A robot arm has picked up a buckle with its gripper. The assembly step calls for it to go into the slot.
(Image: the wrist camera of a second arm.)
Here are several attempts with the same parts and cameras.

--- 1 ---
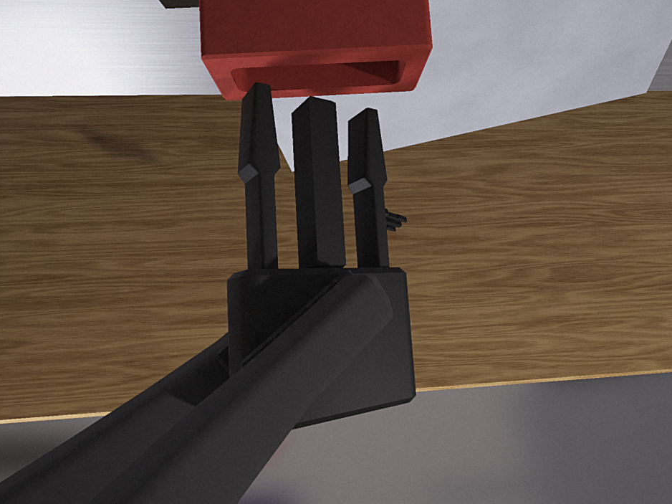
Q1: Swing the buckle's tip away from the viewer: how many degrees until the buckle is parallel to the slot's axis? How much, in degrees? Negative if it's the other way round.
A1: -2

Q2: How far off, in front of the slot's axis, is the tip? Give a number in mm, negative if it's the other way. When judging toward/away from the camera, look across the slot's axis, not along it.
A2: -5

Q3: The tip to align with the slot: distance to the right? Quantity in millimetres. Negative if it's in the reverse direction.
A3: 1

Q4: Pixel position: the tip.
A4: [313, 105]

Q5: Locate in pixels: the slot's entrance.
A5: [319, 76]

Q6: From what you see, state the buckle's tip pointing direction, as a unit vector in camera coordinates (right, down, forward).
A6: [-0.06, -0.99, 0.13]

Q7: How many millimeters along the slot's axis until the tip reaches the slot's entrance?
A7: 2 mm

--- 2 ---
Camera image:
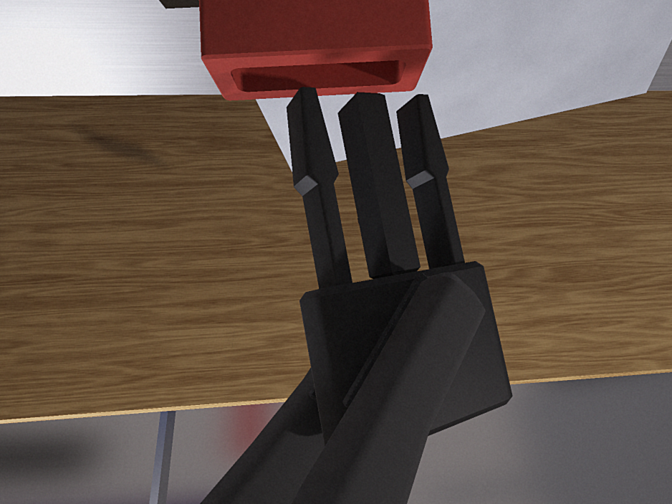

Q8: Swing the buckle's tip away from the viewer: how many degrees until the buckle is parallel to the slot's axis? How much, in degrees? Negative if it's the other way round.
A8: -1

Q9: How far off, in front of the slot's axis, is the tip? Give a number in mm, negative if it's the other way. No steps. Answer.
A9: 0

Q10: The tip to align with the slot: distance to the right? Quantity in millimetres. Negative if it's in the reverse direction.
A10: -6

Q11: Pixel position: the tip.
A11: [360, 101]

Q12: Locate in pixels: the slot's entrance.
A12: [319, 76]

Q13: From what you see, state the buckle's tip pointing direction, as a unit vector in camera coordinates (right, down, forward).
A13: [-0.18, -0.98, 0.11]

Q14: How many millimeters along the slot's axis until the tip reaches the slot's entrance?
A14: 4 mm

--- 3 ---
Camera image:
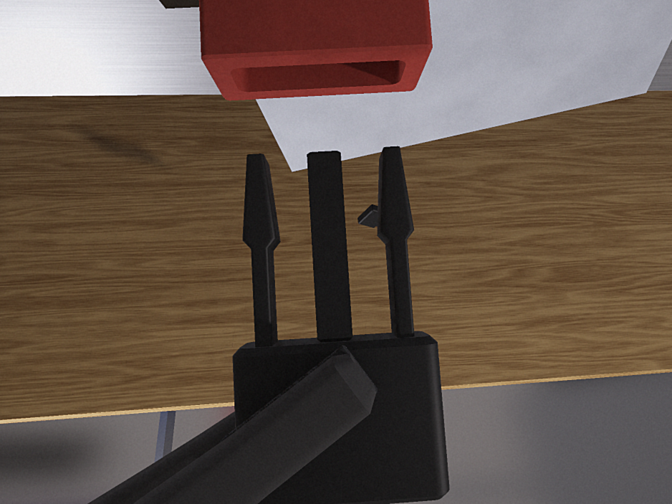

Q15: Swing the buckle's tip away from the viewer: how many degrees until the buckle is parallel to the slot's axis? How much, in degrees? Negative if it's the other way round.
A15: 0

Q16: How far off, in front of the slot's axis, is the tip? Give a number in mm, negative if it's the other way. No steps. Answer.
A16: 0

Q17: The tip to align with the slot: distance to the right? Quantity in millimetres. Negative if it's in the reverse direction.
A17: 0

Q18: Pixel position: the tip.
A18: [324, 156]

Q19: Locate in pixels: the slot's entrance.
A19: [319, 76]

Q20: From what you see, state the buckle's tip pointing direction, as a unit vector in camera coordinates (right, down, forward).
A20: [-0.06, -0.99, 0.09]

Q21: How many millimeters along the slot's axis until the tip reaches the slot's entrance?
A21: 13 mm

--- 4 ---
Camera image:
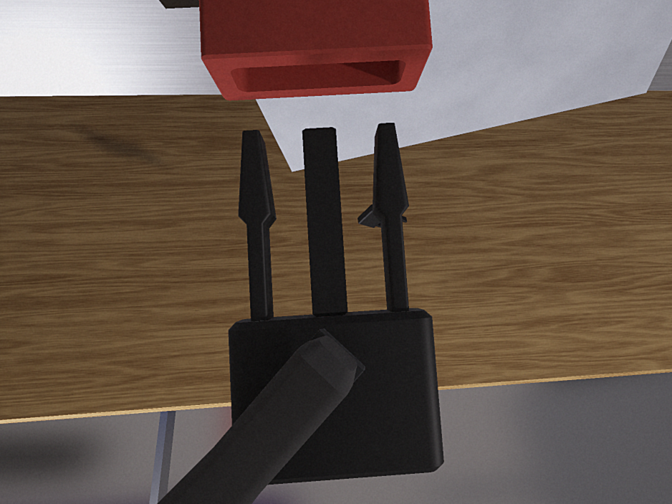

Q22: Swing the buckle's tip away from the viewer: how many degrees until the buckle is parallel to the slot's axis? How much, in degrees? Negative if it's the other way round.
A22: 0

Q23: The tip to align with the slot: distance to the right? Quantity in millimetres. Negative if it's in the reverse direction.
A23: 0

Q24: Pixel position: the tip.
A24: [319, 134]

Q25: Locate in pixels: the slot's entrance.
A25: [319, 76]

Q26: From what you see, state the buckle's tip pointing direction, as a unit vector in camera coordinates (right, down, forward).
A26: [-0.06, -0.99, 0.09]

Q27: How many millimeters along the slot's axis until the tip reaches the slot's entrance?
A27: 9 mm

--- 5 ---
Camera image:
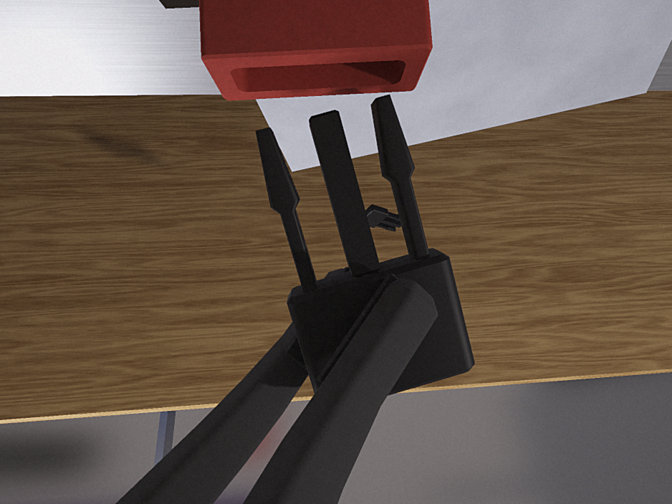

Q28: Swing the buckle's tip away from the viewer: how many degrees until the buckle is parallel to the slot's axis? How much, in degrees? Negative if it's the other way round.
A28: 14

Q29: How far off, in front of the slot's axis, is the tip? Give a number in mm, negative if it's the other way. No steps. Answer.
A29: -5

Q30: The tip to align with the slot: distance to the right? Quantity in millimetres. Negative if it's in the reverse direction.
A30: 0

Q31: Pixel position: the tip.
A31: [322, 115]

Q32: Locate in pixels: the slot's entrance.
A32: [319, 76]

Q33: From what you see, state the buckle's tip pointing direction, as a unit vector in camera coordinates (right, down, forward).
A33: [-0.27, -0.95, -0.15]

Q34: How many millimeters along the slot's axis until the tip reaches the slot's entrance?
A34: 4 mm

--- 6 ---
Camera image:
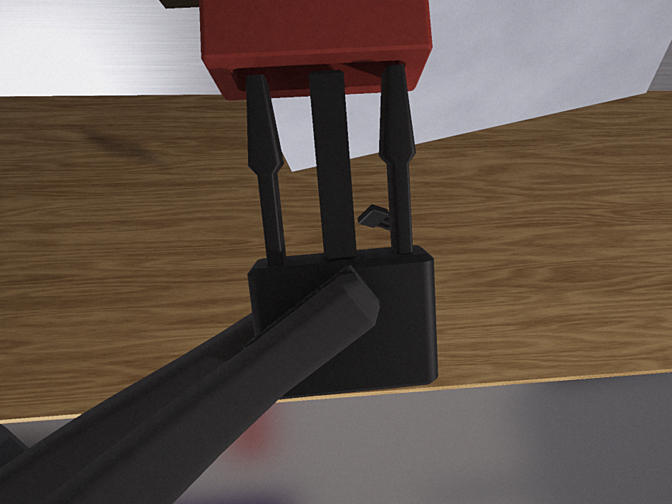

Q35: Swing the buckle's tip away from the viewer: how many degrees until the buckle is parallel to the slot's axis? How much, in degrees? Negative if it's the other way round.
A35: 16

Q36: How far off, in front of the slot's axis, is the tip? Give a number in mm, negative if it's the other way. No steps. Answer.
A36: 3

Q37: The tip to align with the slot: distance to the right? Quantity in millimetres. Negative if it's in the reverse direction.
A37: -1

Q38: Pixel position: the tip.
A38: [325, 74]

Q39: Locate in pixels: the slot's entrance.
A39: [319, 76]

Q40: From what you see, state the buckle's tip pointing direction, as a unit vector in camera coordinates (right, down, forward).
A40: [-0.08, -0.98, -0.19]

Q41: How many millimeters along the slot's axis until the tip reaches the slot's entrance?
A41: 1 mm
